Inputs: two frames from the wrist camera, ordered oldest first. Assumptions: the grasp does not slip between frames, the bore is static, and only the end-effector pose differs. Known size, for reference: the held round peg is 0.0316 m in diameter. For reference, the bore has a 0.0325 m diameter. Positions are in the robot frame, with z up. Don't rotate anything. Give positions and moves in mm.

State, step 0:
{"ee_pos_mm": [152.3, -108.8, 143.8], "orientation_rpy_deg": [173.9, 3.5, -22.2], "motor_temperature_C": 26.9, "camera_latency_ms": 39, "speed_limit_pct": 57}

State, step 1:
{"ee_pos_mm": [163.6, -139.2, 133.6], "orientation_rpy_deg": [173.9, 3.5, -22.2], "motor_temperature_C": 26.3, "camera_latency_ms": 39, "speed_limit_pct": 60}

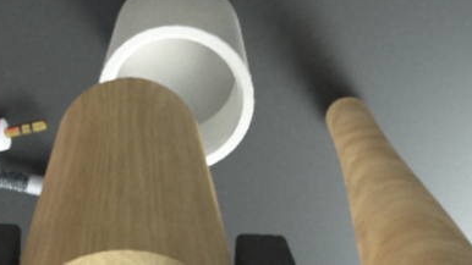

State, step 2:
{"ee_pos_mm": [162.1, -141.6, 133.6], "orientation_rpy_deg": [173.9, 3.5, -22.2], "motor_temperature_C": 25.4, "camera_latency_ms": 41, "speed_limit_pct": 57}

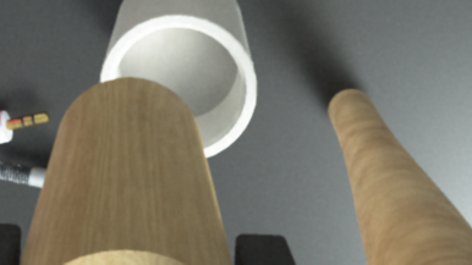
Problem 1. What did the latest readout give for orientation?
[173.9, 3.5, -22.2]

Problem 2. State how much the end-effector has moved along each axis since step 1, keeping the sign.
[-1.5, -2.4, 0.0]

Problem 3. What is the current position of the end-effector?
[162.1, -141.6, 133.6]
